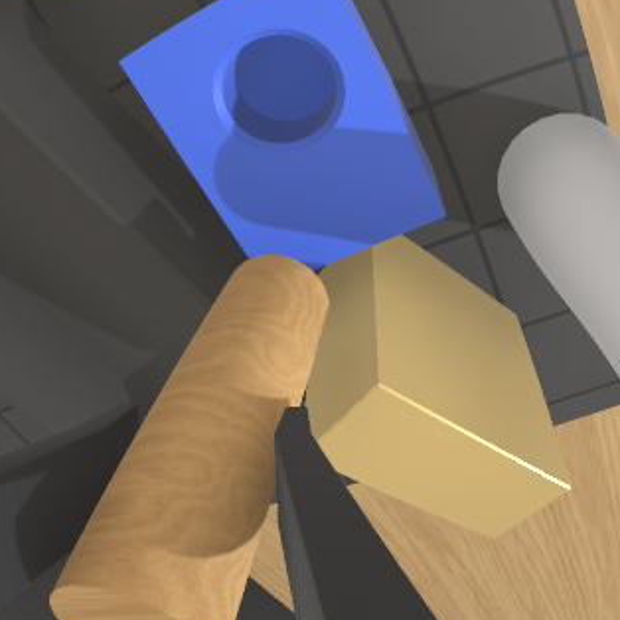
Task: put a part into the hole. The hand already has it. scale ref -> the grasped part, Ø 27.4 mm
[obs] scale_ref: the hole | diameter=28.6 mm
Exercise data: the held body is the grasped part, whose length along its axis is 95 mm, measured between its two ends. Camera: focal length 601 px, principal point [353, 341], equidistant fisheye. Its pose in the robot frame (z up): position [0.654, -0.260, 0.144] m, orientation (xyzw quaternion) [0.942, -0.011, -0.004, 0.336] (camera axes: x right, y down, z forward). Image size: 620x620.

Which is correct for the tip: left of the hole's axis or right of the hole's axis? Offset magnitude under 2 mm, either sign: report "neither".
right
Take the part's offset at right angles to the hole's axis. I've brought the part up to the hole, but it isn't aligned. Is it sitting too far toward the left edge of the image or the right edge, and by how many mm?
The right edge, 12.7 mm
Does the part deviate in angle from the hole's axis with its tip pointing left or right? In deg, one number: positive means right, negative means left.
9
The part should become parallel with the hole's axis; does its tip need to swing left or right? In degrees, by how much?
left, 9 degrees
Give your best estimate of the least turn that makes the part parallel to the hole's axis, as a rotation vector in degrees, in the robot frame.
[5, 8, 0]
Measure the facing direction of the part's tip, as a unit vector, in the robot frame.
[0.13, -0.08, -0.99]
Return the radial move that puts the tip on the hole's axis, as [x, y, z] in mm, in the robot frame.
[2.6, 50.2, 0.0]
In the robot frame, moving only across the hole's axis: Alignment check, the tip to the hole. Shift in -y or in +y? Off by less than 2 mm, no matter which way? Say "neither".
+y
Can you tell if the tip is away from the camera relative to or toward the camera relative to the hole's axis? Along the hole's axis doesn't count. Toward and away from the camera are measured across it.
away
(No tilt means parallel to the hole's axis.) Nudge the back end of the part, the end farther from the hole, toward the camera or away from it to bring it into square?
Away from it
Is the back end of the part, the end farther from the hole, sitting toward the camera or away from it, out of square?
Toward the camera
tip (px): [277, 301]
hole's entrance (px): [278, 92]
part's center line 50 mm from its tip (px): [217, 433]
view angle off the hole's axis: 17 degrees
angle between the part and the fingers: 27 degrees
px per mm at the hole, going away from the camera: 3.9
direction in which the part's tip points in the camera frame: [0.13, -0.56, 0.81]
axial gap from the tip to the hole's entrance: 17.7 mm
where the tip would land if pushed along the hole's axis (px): [283, 265]
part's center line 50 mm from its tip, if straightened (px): [253, 450]
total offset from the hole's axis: 50.2 mm
